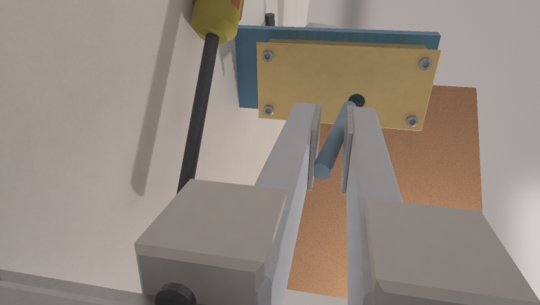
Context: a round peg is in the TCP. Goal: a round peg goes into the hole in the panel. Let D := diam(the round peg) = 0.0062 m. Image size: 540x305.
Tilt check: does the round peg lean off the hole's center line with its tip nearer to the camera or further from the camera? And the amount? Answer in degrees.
2 degrees further

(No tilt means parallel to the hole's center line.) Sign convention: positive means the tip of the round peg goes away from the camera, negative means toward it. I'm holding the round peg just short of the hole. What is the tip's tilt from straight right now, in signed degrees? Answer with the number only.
2

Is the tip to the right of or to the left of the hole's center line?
Left

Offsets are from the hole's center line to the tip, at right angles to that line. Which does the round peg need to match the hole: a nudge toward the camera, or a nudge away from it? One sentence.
It needs a nudge away from the camera.

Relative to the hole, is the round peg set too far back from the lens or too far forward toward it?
Too far forward toward the lens, 2.9 mm.

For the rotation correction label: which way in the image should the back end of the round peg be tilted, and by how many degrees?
Right, 10°

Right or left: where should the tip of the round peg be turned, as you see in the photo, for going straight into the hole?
left
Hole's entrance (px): (356, 102)
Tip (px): (349, 107)
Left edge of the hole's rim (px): (347, 102)
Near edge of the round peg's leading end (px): (349, 101)
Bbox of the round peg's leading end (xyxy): [342, 101, 356, 114]
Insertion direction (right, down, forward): [0.19, -0.52, 0.83]
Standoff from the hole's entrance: 11.9 mm
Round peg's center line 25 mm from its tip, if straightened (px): (349, 134)
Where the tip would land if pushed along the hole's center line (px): (349, 97)
